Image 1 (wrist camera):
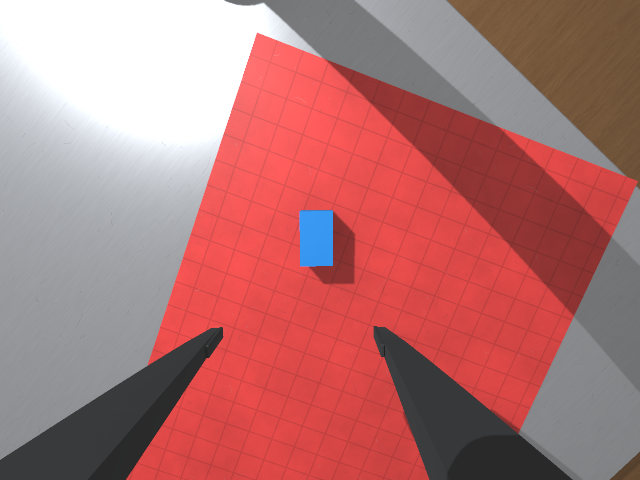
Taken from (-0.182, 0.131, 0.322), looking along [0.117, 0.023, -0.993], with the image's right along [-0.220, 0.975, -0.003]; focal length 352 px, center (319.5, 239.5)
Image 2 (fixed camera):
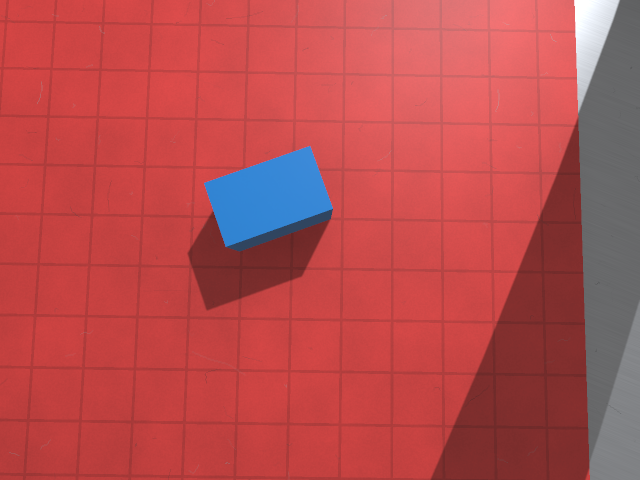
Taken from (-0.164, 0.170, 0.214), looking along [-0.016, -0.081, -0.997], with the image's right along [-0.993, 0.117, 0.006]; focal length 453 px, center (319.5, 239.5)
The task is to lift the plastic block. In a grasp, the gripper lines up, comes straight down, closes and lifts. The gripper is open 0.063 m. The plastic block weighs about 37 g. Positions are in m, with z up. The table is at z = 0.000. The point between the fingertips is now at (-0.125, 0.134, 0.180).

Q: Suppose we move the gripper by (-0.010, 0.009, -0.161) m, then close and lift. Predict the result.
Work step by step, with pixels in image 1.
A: Open fingertips: (287, 253) and (359, 252)
Their height above the table: 0.019 m
Way in: clear.
The fingers overlap it by 0.014 m from their tips.
Width at the pads: 0.027 m
Once gripped, the pads press on it about 5° from head-on.
Weight: about 37 g
Center of mass: (316, 236), 0.014 m horizontally from the middle of where it's gripped
The pads can hold that.
Answer: It's held firmly, and lifts cleanly.

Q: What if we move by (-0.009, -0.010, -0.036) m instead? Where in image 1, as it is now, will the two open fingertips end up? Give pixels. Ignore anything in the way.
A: (225, 286) and (347, 285)

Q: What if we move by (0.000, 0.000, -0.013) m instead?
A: (231, 321) and (369, 320)
